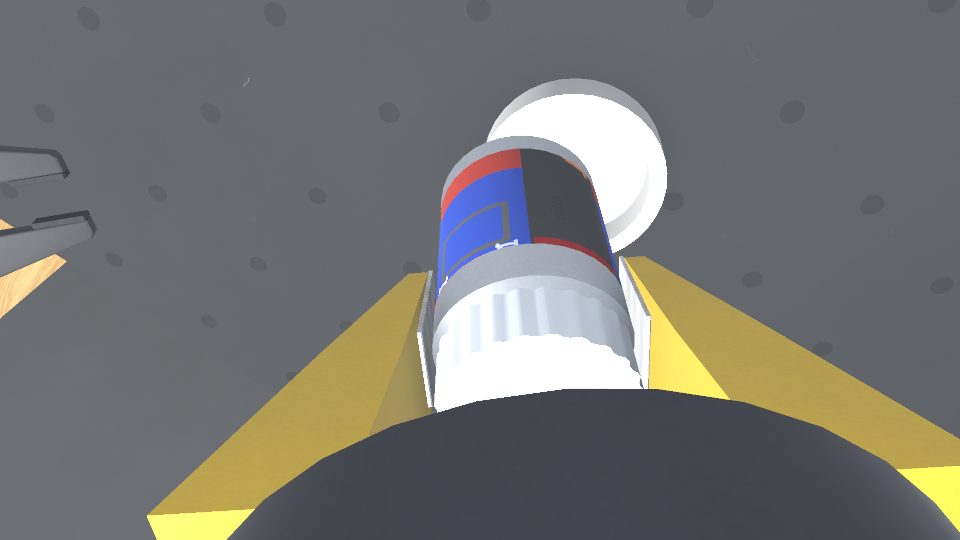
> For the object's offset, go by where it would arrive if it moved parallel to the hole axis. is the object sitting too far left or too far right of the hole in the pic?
too far left
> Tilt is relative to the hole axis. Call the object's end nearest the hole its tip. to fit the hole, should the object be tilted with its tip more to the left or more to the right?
right
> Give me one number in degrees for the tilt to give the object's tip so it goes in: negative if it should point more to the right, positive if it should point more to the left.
-8.4°
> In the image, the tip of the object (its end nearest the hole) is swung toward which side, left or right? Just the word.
left
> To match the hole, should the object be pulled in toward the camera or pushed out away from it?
Pushed out
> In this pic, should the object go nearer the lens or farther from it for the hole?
Farther
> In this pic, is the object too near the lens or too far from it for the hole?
Too near
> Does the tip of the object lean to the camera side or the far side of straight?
It leans to the camera side, by 4.3°.
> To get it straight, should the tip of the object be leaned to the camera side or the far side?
Lean it 4.3° to the far side.
